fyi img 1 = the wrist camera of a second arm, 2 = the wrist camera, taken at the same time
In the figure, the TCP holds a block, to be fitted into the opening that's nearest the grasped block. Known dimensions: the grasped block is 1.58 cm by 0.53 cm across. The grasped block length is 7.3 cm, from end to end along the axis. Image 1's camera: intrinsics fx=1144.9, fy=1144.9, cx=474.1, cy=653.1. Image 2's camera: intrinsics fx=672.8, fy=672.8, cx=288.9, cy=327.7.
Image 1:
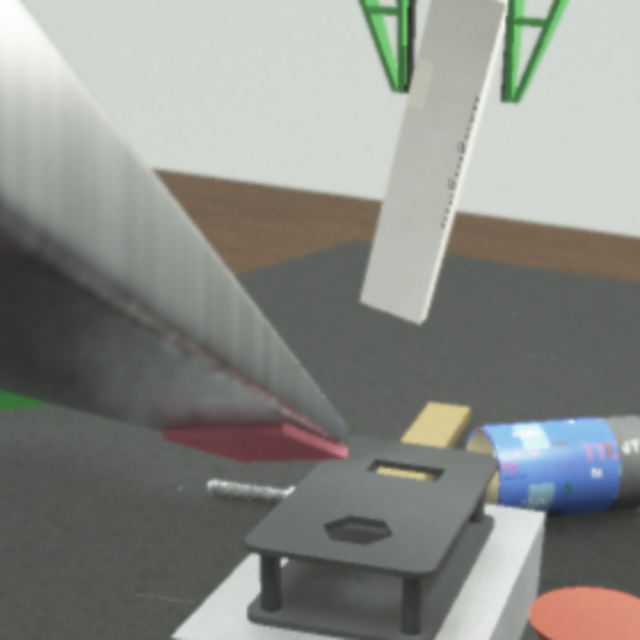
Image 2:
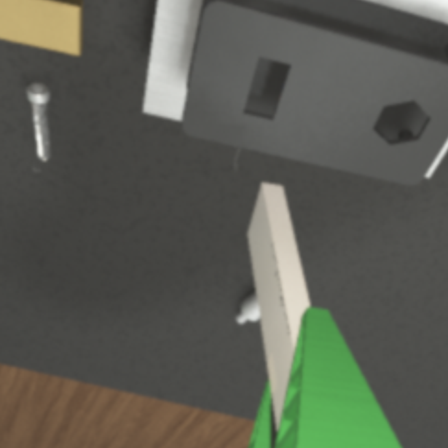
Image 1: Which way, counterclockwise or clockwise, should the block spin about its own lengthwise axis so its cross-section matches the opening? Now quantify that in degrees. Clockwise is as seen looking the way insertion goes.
0°

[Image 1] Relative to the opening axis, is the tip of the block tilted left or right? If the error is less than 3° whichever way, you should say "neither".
left

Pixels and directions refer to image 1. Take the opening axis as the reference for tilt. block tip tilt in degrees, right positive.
-12

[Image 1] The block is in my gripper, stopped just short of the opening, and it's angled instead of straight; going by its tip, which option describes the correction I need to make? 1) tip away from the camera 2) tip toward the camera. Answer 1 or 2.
2

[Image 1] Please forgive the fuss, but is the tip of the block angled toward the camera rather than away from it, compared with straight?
No
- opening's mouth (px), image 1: [405, 470]
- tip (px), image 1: [392, 312]
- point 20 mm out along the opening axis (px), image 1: [408, 397]
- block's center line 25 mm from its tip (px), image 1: [417, 212]
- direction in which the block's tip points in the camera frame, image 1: [-0.28, 0.76, 0.58]
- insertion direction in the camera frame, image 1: [-0.06, 0.87, 0.50]
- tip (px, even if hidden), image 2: [264, 209]
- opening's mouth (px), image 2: [266, 89]
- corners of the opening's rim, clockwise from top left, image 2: [259, 56], [291, 64], [273, 120], [242, 113]
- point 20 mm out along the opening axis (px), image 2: [264, 137]
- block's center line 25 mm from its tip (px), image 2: [275, 270]
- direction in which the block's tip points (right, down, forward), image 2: [-0.13, -0.70, 0.71]
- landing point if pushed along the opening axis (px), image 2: [268, 103]
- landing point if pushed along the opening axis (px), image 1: [387, 470]
